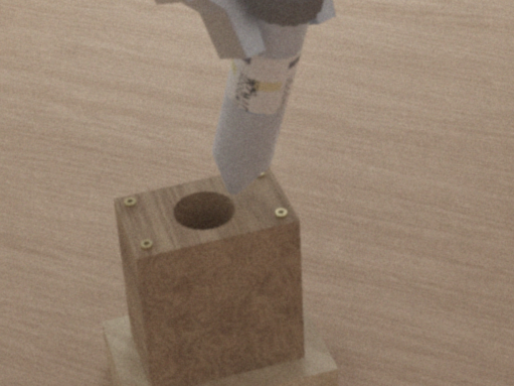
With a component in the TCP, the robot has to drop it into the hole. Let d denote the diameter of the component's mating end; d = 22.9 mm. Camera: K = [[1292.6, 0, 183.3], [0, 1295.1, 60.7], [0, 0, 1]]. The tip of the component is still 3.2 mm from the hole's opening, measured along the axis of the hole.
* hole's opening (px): (204, 210)
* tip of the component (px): (233, 188)
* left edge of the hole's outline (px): (173, 212)
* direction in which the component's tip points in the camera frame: [-0.13, 0.71, 0.69]
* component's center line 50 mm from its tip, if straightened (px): (226, 79)
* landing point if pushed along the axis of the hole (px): (234, 195)
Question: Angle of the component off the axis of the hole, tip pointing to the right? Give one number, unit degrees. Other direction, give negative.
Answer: -11
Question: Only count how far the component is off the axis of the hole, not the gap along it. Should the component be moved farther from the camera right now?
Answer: No
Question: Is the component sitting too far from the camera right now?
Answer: Yes
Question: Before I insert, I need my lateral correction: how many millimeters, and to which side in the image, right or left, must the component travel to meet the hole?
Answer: 11.9 mm, left
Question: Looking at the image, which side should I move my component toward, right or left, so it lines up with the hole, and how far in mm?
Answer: Left, 11.9 mm
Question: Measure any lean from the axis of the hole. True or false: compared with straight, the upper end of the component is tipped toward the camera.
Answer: True
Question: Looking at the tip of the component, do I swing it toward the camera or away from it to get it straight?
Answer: Toward
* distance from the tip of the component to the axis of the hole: 14.3 mm
